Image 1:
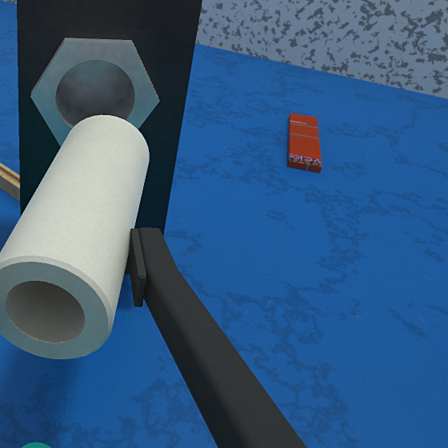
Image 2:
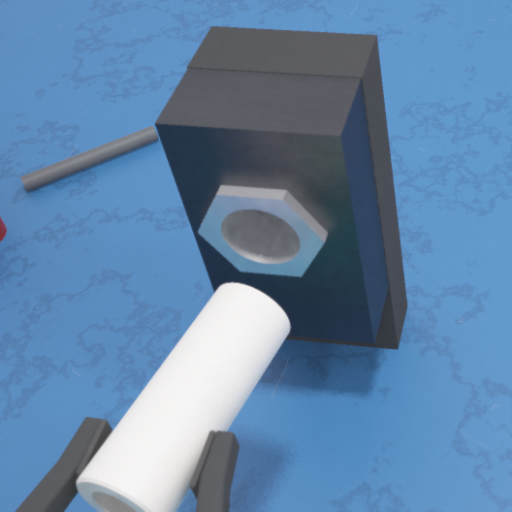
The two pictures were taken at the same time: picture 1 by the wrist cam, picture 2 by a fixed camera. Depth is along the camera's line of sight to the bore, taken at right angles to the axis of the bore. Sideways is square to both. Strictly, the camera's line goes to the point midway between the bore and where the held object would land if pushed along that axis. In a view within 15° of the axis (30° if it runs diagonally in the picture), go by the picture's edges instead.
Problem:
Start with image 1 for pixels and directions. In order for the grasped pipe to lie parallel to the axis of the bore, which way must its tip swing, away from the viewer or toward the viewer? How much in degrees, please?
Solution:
Toward, 3 deg
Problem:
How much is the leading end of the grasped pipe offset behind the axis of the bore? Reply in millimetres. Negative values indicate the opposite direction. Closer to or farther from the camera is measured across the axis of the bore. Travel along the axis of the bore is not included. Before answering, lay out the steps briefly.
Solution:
Image 1: tip at [105, 155], bore at [95, 98]
Image 2: tip at [253, 311], bore at [260, 237]
Let g be the gap along the axis, d the offset away from image 1's camera, and s the offset to the right in image 1
s ≈ 1.7 mm
In image 1 it looks 19.7 mm out along the axis: 0.37 g + 0.93 d - 0.01 s = 19.7
In image 2 it looks 25.7 mm out along the axis: 0.79 g + 0.51 d - 0.35 s = 25.7
Solving: g = 26.4 mm, d = 10.7 mm
So: 10.7
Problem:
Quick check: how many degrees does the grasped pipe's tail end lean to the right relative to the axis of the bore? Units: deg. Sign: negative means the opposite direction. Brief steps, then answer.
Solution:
Tip at [105, 155]
50 mm back along its center line: [73, 238]
If it were straight, that would be at [116, 244]
The difference has a component of 42.0 px to the left
At about 3.78 px/mm, that's 42.0 / 3.78 = 11.1 mm
Its tail end leans asin(11.1 / 50) = 13° that way, so its tip points to the right
So: -13
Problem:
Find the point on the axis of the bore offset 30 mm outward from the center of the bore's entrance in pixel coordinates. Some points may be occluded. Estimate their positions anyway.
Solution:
[98, 132]
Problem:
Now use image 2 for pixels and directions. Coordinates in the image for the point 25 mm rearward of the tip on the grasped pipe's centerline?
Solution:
[215, 366]
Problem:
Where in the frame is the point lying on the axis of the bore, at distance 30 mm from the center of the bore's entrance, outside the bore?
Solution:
[234, 300]
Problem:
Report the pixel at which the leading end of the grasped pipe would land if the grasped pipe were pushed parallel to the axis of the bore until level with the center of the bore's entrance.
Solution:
[274, 256]
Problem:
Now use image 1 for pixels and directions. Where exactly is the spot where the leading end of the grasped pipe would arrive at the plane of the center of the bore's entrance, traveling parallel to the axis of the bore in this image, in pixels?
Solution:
[102, 123]
